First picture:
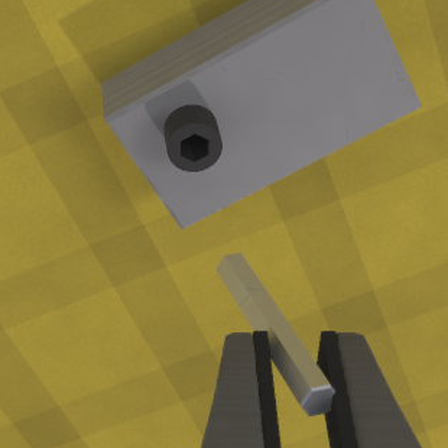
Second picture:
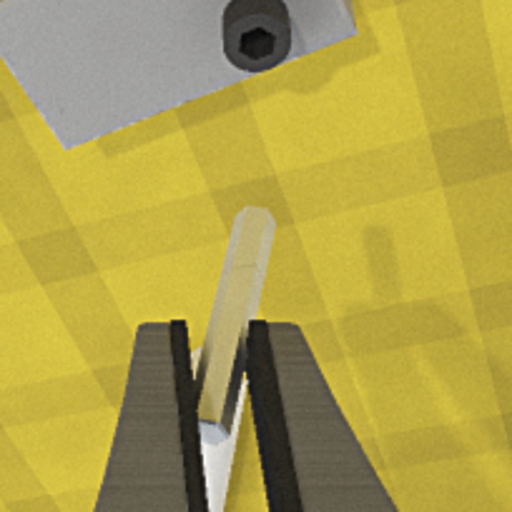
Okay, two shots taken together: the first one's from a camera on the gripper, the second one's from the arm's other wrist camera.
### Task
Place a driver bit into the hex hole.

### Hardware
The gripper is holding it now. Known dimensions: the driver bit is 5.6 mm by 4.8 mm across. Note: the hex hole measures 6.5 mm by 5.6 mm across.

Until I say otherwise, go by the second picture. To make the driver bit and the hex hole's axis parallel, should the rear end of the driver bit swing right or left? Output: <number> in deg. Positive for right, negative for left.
11.5
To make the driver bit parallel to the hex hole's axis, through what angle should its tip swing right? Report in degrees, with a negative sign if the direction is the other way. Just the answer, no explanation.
-11.5
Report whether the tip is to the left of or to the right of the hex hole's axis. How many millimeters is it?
left, 1.7 mm
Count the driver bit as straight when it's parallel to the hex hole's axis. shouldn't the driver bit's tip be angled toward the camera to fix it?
no
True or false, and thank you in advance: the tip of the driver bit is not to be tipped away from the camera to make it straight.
False
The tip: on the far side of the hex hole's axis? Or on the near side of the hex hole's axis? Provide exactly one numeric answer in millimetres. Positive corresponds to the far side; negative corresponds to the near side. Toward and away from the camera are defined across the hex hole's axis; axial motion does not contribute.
1.7
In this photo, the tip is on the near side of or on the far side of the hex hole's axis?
far side
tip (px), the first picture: (231, 265)
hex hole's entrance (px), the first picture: (194, 148)
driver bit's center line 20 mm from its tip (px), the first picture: (276, 335)
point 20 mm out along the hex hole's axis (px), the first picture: (206, 204)
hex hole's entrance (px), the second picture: (257, 43)
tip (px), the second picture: (256, 217)
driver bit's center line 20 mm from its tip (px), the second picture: (230, 329)
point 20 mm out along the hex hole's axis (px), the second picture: (262, 116)
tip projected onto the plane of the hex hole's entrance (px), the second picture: (246, 53)
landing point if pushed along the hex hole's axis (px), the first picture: (202, 138)
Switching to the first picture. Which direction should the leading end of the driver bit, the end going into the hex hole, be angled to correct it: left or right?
right
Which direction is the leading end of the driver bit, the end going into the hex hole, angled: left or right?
left
